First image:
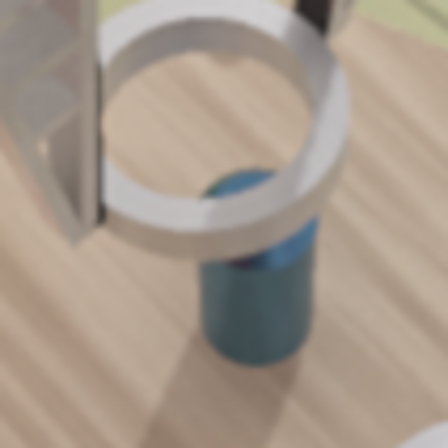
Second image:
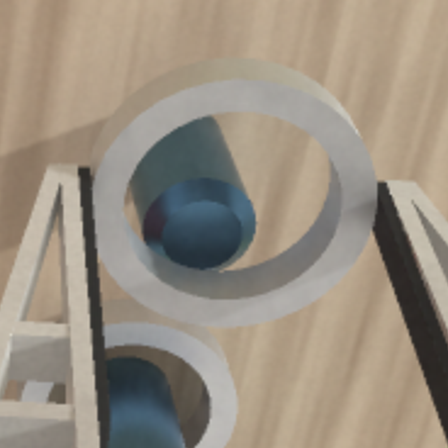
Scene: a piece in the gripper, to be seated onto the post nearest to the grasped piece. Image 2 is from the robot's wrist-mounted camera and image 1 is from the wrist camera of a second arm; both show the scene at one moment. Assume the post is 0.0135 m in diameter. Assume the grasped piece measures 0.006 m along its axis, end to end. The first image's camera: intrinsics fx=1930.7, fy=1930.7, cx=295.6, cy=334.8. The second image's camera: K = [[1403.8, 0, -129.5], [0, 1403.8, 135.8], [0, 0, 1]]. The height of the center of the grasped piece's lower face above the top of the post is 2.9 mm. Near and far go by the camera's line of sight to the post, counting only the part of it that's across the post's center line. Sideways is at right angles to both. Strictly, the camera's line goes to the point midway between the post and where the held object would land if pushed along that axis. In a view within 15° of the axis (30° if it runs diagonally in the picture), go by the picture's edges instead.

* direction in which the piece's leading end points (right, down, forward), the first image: [0.02, 0.48, 0.88]
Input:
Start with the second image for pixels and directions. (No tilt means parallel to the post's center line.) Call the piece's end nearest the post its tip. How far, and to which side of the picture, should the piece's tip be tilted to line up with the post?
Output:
2° to the left
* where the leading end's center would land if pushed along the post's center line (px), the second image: [218, 170]
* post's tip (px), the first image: [256, 208]
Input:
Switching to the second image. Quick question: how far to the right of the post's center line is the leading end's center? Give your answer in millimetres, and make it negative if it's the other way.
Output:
4.4
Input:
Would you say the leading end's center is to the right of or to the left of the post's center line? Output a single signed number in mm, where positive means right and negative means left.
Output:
4.4
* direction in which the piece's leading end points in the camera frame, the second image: [0.08, -0.44, 0.90]
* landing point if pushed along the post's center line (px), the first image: [206, 155]
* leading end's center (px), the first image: [205, 139]
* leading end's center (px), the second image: [223, 182]
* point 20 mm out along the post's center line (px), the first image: [256, 95]
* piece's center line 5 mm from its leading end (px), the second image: [230, 203]
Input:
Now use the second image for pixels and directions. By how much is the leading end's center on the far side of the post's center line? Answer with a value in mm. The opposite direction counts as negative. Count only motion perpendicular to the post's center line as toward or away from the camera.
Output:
-7.7
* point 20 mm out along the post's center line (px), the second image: [234, 332]
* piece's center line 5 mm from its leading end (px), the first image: [202, 112]
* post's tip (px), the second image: [202, 236]
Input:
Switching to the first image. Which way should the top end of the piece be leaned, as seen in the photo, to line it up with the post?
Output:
Right
